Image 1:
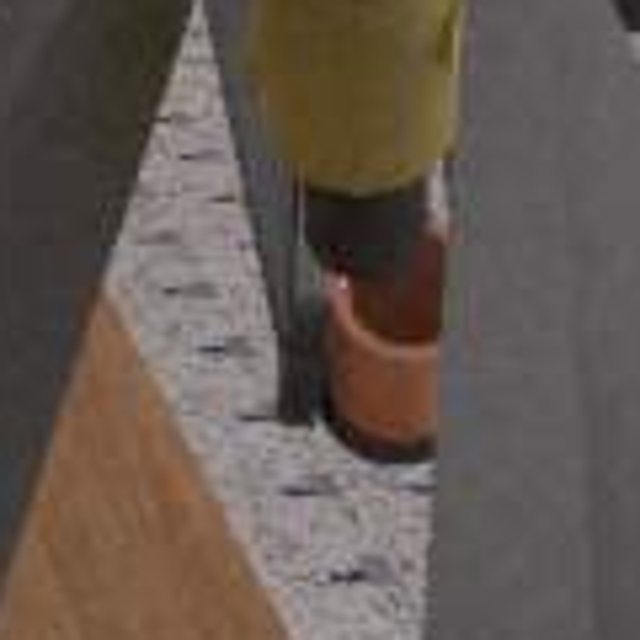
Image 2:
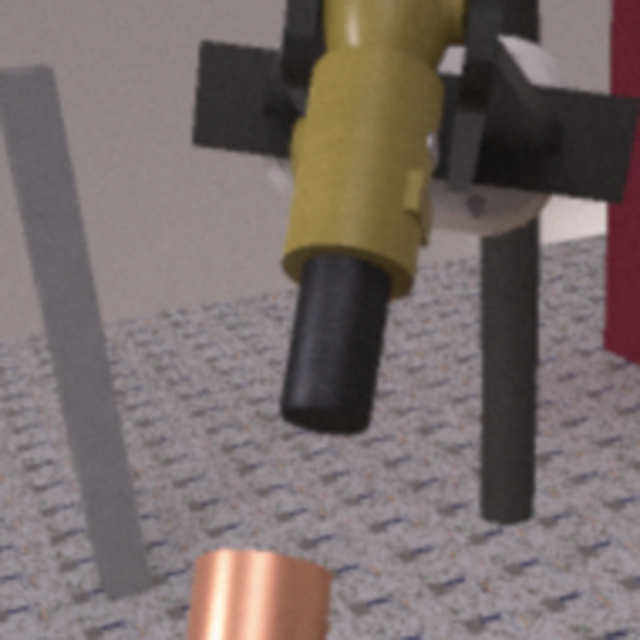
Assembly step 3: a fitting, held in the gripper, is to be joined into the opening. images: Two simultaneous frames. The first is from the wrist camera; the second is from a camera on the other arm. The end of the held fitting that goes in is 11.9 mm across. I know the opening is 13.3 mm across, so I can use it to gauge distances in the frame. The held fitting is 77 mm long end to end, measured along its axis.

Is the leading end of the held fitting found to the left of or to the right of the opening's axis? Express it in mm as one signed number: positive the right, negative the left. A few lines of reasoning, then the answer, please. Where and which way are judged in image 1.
Leading end at [366, 229], opening at [410, 285]
Gap along the axis ≈ 20.9 mm
Pushed straight in, it lands at [358, 327]
Its miss has a component of 47.1 px to the left
Scale that way ≈ 9.59 px/mm
Offset = 47.1 / 9.59 = 4.9 mm
=> -4.9
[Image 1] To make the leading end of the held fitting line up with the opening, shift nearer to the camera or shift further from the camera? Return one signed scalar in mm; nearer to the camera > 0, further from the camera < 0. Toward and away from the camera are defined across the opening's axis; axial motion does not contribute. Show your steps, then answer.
Image 1: leading end at [366, 229], opening at [410, 285]
Image 2: leading end at [324, 422], opening at [264, 569]
Let g be the gap along the axis, d the offset away from image 1's camera, and s the offset to the right in image 1
s ≈ -4.9 mm
In image 1 it looks 4.6 mm out along the axis: 0.45 g + 0.89 d + 0.02 s = 4.6
In image 2 it looks 19.4 mm out along the axis: 0.97 g + 0.23 d - 0.03 s = 19.4
Solving: g = 21.1 mm, d = -5.4 mm
=> -5.4
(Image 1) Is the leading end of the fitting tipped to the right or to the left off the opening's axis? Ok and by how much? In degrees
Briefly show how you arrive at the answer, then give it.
Leading end at [366, 229]
30 mm back along its center line: [361, 36]
If it were straight, that would be at [381, 56]
The difference has a component of 23.0 px to the left
At about 11.94 px/mm, that's 23.0 / 11.94 = 1.9 mm
Its tail end leans asin(1.9 / 30) = 4° that way, so its leading end points to the right
=> right, 4°
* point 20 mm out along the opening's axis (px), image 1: [422, 191]
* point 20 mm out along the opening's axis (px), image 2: [281, 411]
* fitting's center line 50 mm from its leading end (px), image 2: [383, 57]
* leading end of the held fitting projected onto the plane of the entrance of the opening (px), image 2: [308, 582]
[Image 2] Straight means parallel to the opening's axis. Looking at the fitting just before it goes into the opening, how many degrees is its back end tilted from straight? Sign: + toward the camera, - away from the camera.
+4°
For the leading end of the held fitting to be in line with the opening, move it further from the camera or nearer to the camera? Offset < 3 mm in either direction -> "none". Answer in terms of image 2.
nearer
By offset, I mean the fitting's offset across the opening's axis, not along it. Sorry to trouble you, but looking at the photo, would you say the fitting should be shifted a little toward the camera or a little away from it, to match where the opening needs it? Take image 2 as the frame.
toward
